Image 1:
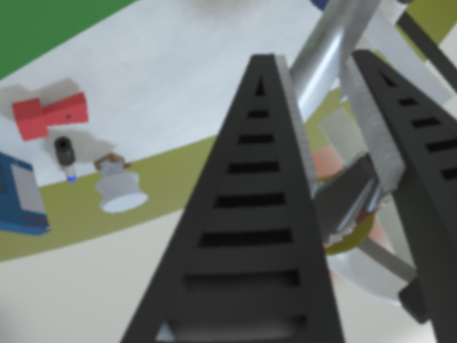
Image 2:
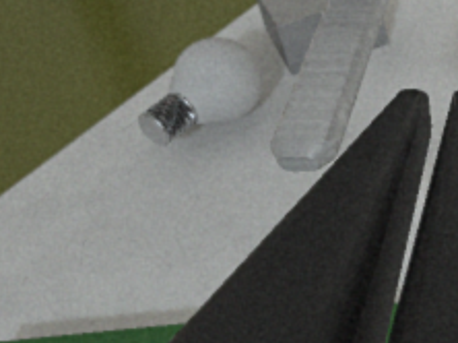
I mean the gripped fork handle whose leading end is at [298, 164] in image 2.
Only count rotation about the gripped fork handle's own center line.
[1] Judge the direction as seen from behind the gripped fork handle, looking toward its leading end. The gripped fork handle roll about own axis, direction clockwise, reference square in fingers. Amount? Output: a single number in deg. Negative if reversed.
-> -24.5
